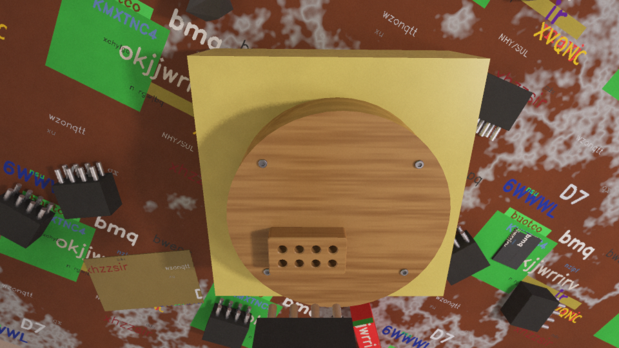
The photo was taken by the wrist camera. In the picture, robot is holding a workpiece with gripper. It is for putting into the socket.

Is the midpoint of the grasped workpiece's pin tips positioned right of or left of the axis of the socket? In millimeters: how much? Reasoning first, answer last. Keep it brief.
Leading end at (304, 314), socket at (307, 257)
Gap along the axis ≈ 36.8 mm
Pushed straight in, it lands at (304, 256)
Its miss has a component of 2.5 px left
Scale that way ≈ 2.09 px/mm
Offset = 2.5 / 2.09 = 1.2 mm
Answer: Left, 1.2 mm
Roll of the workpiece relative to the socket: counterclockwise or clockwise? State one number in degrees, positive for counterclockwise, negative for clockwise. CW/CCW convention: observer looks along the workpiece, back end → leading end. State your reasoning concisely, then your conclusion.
Across its leading end, its midline runs from (269, 314) to (339, 314)
Matched to the socket, that would run from (269, 314) to (339, 314)
So it's rolled about 0°
Answer: 0
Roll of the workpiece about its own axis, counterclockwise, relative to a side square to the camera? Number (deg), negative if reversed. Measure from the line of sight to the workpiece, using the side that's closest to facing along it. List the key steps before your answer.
Across its leading end, its midline runs from (269, 314) to (339, 314)
Square to the camera, that would run from (269, 314) to (339, 314)
So it's rolled about 0°
Answer: 0
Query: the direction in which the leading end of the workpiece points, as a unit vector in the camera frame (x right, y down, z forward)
[-0.01, -0.39, 0.92]
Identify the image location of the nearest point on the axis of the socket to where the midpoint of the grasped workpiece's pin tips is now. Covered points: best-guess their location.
(307, 315)
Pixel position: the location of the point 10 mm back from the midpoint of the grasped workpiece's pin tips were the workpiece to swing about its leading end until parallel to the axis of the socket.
(304, 336)
